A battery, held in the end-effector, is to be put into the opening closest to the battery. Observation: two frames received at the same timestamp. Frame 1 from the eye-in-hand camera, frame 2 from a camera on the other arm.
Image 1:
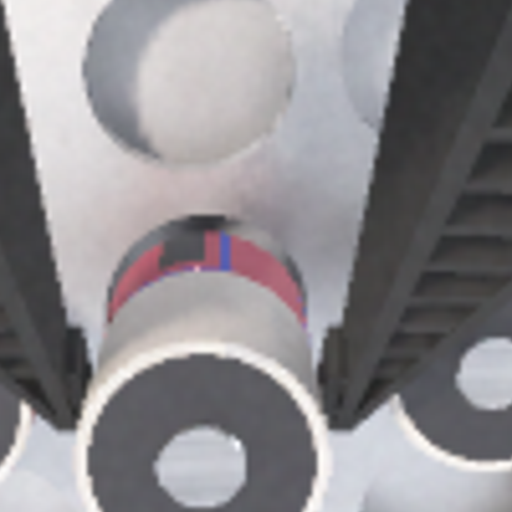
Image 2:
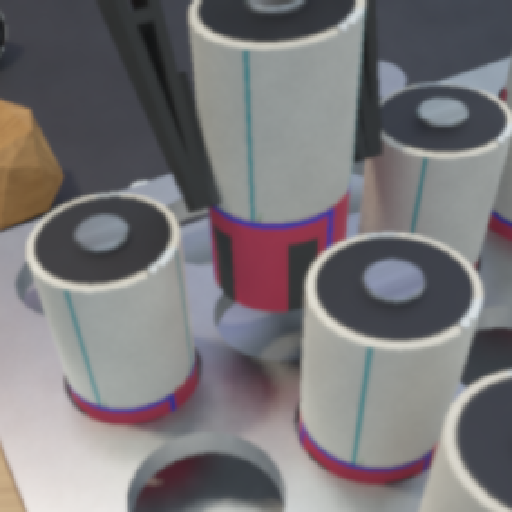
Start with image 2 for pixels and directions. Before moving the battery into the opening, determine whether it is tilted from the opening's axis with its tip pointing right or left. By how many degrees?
Right, 1 degree
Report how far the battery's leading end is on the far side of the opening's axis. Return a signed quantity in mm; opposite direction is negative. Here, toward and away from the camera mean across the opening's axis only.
1
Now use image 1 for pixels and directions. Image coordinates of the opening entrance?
(206, 313)
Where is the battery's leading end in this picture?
(207, 327)
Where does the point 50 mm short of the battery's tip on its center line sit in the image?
(202, 464)
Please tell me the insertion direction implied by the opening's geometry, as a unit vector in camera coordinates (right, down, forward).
[0.00, -0.45, 0.89]
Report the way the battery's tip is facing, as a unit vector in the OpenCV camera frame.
[0.01, -0.45, 0.89]
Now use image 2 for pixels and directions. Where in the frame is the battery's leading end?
(278, 268)
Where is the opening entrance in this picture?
(280, 311)
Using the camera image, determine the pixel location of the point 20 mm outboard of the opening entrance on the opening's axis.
(280, 234)
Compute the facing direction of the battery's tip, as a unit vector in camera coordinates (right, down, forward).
[0.09, 0.60, 0.79]
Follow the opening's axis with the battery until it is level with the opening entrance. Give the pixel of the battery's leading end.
(278, 308)
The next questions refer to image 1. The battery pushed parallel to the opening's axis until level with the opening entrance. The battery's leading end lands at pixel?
(207, 305)
